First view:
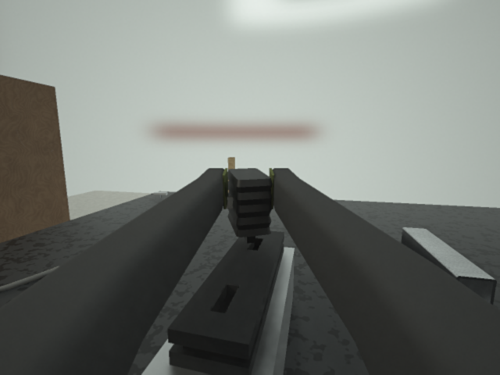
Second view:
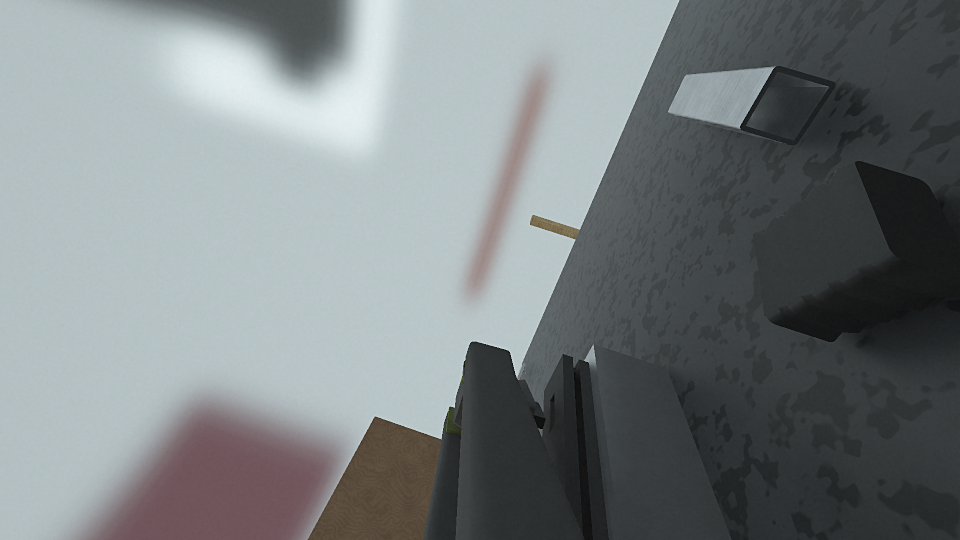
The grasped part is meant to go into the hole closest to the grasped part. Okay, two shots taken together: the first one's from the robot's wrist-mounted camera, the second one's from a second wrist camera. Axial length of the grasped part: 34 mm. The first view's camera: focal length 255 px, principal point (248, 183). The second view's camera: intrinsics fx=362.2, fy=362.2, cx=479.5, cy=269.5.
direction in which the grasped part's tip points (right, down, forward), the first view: [-0.01, 0.97, 0.24]
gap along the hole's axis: 3.1 mm
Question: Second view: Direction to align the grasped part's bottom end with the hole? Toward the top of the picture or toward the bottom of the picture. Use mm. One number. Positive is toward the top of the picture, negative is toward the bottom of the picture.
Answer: 2.6
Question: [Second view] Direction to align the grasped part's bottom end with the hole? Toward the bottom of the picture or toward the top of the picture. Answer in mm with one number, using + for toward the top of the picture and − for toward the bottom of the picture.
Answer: 2.6
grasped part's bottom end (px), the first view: (247, 236)
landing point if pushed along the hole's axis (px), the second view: (548, 417)
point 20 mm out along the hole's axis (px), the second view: (504, 395)
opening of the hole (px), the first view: (255, 243)
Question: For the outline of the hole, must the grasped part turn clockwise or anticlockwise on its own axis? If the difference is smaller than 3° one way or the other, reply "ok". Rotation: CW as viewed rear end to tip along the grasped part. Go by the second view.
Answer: clockwise
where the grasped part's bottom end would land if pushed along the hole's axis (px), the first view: (247, 242)
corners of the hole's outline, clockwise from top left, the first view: (254, 237), (263, 238), (257, 250), (247, 249)
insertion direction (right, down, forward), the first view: [0.00, 0.99, 0.16]
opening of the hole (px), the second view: (551, 412)
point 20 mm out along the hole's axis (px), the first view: (255, 206)
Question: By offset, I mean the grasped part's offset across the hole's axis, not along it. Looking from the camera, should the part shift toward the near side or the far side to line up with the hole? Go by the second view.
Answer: Near side
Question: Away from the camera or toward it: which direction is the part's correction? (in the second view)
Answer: Toward the camera.
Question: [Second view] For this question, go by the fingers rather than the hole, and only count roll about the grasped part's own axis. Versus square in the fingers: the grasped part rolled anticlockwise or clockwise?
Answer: anticlockwise
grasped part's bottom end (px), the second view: (540, 415)
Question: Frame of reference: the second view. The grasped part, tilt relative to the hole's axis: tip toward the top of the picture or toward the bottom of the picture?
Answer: up
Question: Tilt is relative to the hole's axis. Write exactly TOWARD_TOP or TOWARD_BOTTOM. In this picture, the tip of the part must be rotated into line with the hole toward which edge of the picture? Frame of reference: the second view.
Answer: TOWARD_BOTTOM
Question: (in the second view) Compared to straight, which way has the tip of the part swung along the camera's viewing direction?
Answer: Away from the camera
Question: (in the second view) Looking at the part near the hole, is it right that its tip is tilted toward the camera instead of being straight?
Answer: No
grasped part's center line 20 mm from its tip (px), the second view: (493, 401)
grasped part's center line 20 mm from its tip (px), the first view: (247, 200)
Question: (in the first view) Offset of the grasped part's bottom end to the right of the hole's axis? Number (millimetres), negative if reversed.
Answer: -4.2
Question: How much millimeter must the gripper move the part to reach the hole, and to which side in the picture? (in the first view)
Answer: 4.2 mm to the right
